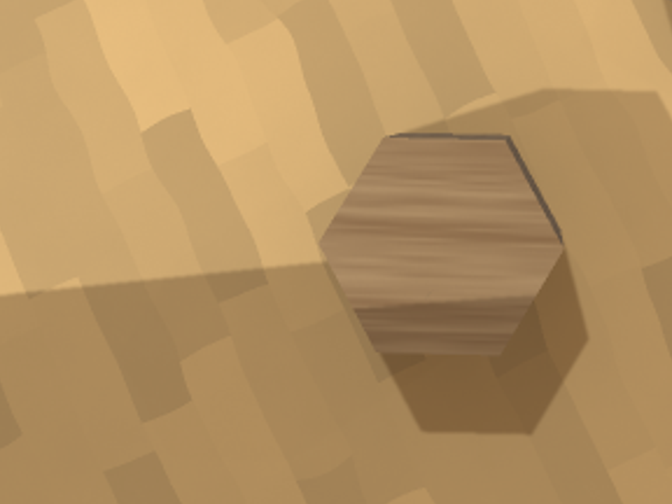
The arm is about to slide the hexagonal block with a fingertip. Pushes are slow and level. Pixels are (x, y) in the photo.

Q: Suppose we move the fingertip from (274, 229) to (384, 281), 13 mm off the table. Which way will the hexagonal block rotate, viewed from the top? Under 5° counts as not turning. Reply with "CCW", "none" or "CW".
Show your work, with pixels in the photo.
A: In the photo, it goes mostly right.
The center of mass is at (447, 235).
The push's line passes below the center of mass.
Pushing right, below the center of mass, turns it counterclockwise.
Answer: CCW
